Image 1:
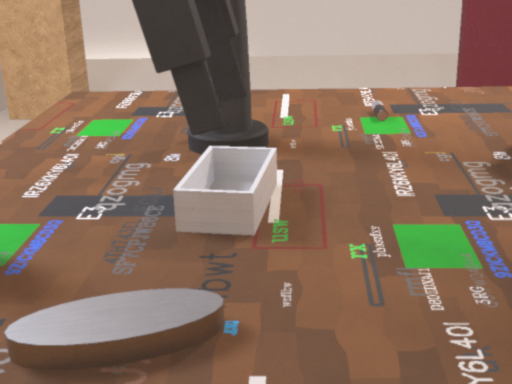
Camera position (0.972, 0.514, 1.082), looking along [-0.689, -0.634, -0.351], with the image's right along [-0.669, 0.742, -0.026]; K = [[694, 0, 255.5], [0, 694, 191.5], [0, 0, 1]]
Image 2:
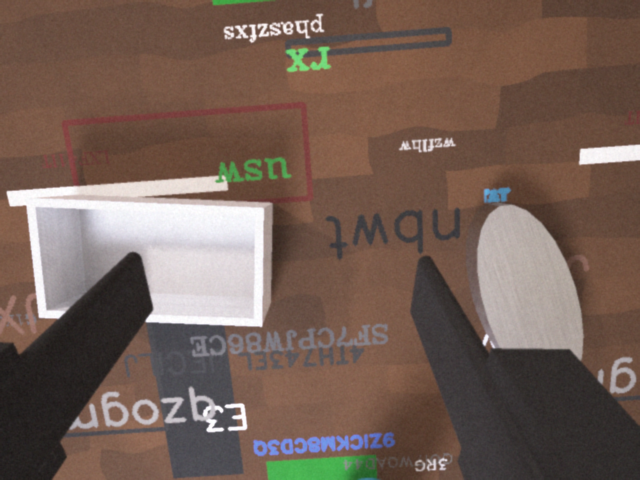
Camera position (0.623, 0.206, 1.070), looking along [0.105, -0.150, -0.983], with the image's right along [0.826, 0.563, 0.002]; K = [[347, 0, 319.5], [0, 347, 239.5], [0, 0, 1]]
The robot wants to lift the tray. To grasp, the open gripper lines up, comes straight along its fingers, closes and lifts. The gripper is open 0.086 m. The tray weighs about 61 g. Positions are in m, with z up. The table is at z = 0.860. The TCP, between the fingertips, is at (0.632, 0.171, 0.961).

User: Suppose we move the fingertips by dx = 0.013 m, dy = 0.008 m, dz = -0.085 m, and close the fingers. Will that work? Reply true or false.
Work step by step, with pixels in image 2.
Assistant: Open fingertips: (249, 237) and (400, 239)
Their height above the table: 0.016 m
Way in: clear.
The fingers overlap it by 0.023 m from their tips.
Width at the pads: 0.004 m
Once gripped, the pads press on it head-on.
Weight: about 61 g
Center of mass: (166, 254)
The pads can hold that.
Answer: true

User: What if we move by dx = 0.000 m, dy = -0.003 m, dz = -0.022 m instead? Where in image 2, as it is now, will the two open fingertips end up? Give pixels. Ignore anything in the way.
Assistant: (172, 270) and (392, 273)

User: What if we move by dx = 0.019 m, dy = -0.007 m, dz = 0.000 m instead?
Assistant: (187, 328) and (444, 331)

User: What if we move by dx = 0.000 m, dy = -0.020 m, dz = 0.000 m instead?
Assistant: (120, 329) and (376, 332)

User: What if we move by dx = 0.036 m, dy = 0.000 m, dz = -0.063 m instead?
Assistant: (269, 282) and (435, 284)

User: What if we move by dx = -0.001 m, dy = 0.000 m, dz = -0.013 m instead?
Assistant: (165, 269) and (401, 273)

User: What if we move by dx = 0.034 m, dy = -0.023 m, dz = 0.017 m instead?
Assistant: (184, 422) and (471, 425)
